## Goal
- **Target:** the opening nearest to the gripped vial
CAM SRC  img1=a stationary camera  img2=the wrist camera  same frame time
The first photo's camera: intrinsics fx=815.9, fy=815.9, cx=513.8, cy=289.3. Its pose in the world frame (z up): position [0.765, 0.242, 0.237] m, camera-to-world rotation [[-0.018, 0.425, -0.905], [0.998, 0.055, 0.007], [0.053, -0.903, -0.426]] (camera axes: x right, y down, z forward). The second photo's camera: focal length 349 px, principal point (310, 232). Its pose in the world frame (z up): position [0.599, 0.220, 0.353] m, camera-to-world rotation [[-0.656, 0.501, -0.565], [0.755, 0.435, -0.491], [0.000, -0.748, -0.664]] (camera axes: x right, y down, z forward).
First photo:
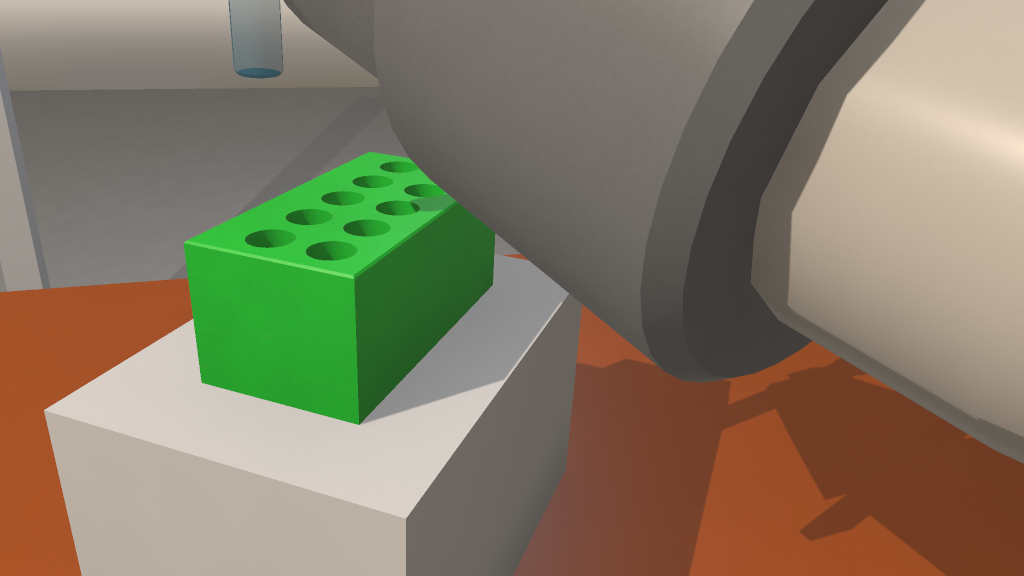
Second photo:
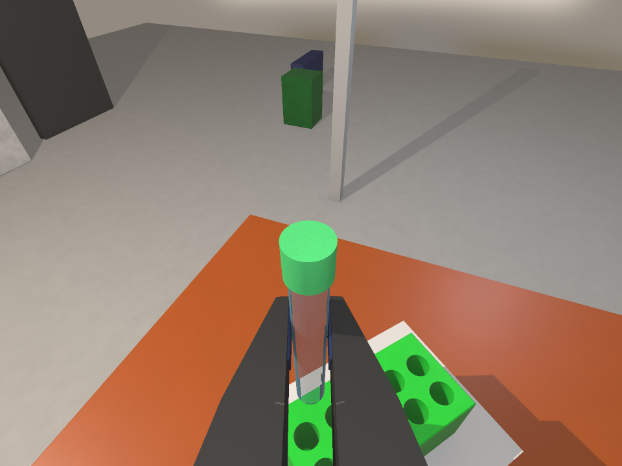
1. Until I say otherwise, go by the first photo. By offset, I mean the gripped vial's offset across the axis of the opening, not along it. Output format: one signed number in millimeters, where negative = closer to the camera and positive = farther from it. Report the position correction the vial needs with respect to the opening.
-4.4

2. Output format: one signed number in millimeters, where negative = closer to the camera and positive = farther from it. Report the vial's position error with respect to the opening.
4.4

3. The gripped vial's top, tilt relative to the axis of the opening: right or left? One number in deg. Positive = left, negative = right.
-1

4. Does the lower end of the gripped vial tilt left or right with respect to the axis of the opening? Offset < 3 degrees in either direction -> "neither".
neither

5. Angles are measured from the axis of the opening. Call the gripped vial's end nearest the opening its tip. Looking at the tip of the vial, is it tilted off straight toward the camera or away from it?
Away
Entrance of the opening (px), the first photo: (270, 238)
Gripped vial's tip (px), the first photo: (259, 73)
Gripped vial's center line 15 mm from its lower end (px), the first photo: (255, 14)
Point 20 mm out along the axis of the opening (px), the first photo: (265, 170)
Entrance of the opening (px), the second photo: (306, 436)
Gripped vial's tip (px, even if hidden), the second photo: (310, 390)
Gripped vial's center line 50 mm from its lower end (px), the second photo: (309, 334)
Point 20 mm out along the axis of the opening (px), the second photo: (306, 421)
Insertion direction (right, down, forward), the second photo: [0.00, 0.75, 0.66]
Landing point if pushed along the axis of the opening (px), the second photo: (310, 428)
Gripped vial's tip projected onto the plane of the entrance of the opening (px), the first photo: (271, 232)
